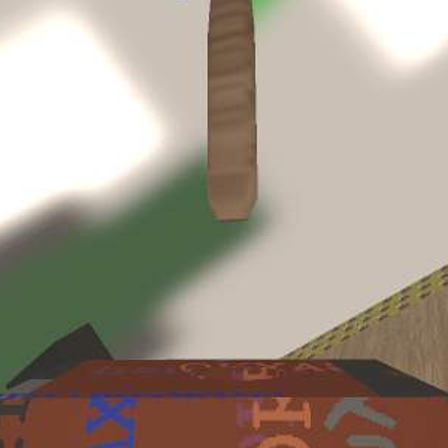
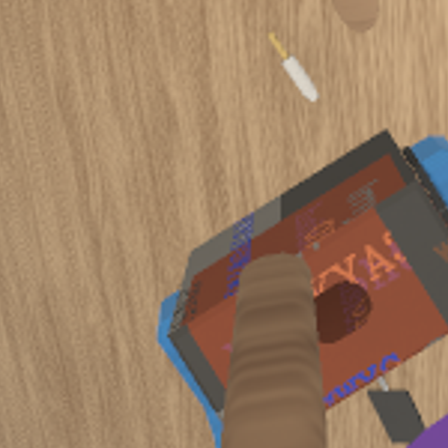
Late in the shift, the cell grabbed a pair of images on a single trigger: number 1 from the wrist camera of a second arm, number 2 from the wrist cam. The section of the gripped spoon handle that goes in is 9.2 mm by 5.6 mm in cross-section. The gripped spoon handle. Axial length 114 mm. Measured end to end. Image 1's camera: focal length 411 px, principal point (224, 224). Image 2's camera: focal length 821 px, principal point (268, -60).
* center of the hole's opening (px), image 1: (235, 372)
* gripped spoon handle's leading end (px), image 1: (232, 220)
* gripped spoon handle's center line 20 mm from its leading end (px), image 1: (231, 113)
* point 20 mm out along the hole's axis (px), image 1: (235, 214)
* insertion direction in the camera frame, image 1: [0.00, 0.99, -0.15]
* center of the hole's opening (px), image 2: (336, 312)
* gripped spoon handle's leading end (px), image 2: (275, 267)
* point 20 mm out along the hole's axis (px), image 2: (348, 379)
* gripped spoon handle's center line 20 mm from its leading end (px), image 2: (274, 341)
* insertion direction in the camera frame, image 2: [0.01, 0.01, 1.00]
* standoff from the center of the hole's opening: 22 mm
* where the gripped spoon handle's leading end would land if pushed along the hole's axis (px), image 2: (275, 211)
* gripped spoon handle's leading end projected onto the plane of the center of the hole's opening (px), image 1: (233, 350)

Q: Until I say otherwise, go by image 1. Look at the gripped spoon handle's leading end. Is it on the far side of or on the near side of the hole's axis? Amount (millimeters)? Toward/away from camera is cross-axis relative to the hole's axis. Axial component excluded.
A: far side, 19 mm

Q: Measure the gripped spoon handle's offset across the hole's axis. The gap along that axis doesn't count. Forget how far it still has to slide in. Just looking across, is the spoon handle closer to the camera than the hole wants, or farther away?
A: farther away

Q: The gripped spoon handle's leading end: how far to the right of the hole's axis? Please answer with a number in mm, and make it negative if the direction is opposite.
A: 0

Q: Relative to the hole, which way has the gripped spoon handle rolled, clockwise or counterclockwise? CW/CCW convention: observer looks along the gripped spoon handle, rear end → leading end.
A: clockwise

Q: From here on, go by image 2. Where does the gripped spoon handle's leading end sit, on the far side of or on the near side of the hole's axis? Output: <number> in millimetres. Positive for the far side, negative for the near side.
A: -17

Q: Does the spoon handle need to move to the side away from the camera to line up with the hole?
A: Yes
